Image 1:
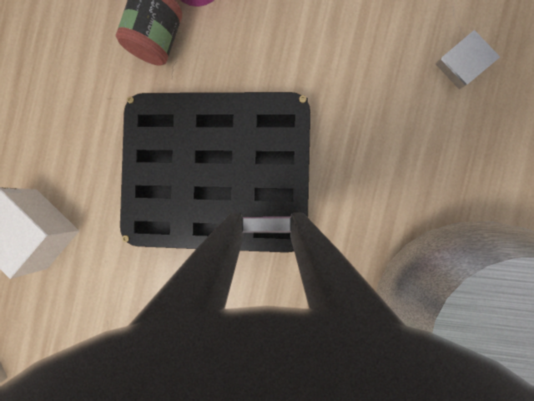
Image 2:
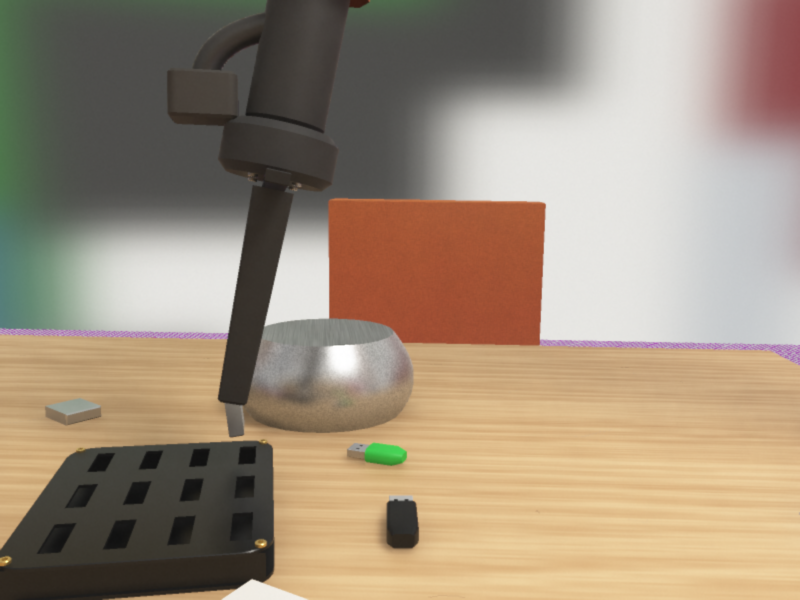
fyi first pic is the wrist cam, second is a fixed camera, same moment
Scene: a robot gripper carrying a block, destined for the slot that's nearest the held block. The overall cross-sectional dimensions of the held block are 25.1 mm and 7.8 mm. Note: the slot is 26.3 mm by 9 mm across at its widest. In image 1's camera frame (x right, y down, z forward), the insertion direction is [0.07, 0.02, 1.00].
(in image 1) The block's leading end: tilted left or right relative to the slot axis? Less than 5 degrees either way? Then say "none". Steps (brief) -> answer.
Leading end at [268, 226]
20 mm back along its center line: [267, 225]
If it were straight, that would be at [266, 229]
The difference has a component of 1.1 px right
At about 1.85 px/mm, that's 1.1 / 1.85 = 0.6 mm
Its tail end leans asin(0.6 / 20) = 2° that way, so its leading end points left
Answer: none
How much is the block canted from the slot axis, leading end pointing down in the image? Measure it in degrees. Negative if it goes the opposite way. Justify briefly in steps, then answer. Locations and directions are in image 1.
Leading end at [268, 226]
20 mm back along its center line: [267, 225]
If it were straight, that would be at [266, 229]
The difference has a component of 4.1 px up in the image
At about 1.86 px/mm, that's 4.1 / 1.86 = 2.2 mm
Its tail end leans asin(2.2 / 20) = 6° that way, so its leading end points down in the image
Answer: 6
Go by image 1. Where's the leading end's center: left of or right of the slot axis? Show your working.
Leading end at [268, 226], slot at [272, 231]
Gap along the axis ≈ 15.2 mm
Pushed straight in, it lands at [270, 224]
Its miss has a component of 2.7 px left
Scale that way ≈ 1.48 px/mm
Offset = 2.7 / 1.48 = 1.8 mm
Answer: left
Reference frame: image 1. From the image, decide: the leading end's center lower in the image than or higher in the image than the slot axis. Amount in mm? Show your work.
Leading end at [268, 226], slot at [272, 231]
Gap along the axis ≈ 15.2 mm
Pushed straight in, it lands at [270, 224]
Its miss has a component of 7.6 px up in the image
Scale that way ≈ 1.48 px/mm
Offset = 7.6 / 1.48 = 5.1 mm
Answer: higher, 5.1 mm
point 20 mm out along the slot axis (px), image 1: [271, 235]
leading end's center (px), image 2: [237, 429]
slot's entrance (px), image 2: [247, 455]
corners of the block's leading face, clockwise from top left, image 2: [231, 424], [243, 422], [243, 435], [230, 437]
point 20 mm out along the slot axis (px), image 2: [246, 419]
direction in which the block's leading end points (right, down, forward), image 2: [0.10, 0.98, 0.15]
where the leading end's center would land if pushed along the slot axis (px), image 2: [237, 456]
